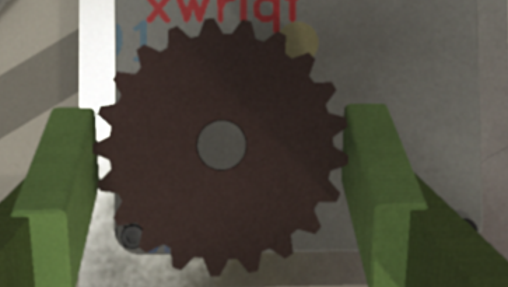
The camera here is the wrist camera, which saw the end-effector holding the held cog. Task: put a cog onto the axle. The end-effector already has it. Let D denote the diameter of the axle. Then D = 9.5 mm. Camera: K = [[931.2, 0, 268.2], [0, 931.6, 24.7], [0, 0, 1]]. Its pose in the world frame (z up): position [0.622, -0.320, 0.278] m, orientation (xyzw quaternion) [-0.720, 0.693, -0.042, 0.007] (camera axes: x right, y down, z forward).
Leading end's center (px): (221, 145)
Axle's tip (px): (297, 42)
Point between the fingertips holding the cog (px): (221, 145)
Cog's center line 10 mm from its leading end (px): (221, 144)
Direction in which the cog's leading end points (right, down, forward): [-0.05, 0.13, 0.99]
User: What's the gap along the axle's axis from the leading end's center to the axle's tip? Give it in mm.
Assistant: Hard to tell from nearly end-on: about 0 to 18 mm. A look from the side would help.
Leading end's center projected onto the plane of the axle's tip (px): (221, 142)
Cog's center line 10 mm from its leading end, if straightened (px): (221, 148)
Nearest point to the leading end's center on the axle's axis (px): (302, 39)
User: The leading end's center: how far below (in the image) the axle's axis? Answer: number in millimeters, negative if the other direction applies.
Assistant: 22.6
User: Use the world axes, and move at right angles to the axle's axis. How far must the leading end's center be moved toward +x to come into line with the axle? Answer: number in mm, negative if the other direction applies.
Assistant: 23.2
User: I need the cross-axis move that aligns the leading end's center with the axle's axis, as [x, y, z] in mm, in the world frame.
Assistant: [23.2, -16.5, 0.0]
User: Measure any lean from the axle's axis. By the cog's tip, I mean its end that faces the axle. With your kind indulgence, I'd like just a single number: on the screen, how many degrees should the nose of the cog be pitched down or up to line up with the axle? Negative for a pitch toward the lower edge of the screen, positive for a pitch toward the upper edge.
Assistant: +4°
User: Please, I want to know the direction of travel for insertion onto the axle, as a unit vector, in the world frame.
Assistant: [0.00, 0.00, -1.00]
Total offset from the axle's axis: 28.5 mm
